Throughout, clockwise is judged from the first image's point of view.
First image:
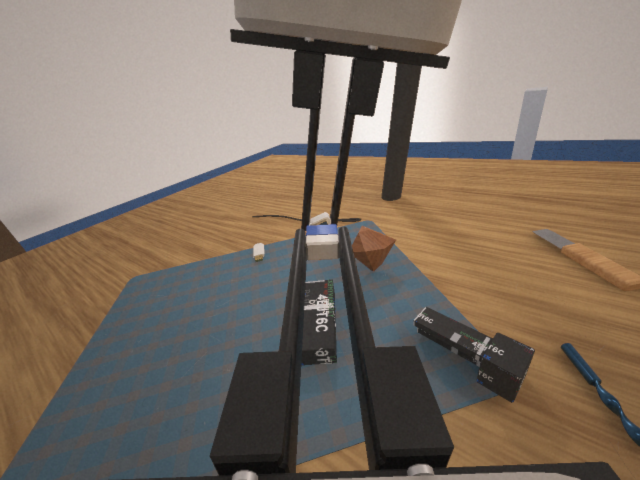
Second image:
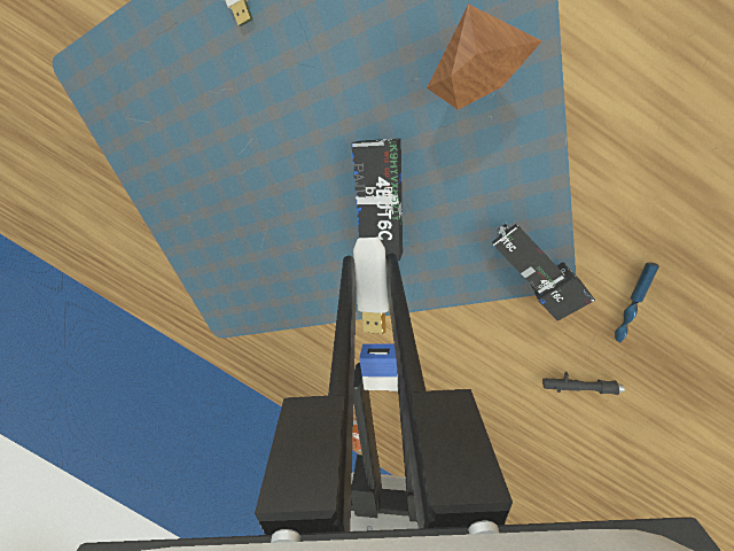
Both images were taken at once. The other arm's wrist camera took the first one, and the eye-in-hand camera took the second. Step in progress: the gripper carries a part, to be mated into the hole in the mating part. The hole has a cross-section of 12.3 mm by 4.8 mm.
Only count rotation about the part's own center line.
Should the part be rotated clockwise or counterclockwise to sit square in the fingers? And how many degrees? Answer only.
31° clockwise
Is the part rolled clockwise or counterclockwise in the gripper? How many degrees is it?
31° counterclockwise
